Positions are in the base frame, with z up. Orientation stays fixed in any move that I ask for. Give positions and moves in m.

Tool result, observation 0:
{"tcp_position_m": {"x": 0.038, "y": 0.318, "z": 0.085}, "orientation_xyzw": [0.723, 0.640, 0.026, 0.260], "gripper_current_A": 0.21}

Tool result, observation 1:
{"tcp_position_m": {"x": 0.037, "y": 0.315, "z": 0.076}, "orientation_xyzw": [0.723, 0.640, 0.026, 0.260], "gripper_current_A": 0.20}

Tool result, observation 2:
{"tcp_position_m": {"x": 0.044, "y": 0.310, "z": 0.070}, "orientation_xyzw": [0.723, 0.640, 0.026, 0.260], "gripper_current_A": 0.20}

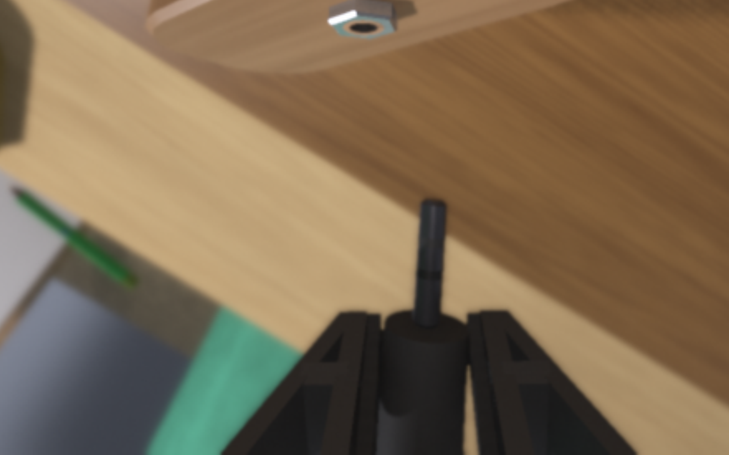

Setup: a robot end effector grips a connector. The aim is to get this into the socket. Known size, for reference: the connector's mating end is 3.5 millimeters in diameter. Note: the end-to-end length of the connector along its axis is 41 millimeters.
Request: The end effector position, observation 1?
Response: {"x": 0.037, "y": 0.315, "z": 0.076}
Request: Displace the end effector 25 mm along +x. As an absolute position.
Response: {"x": 0.069, "y": 0.310, "z": 0.070}
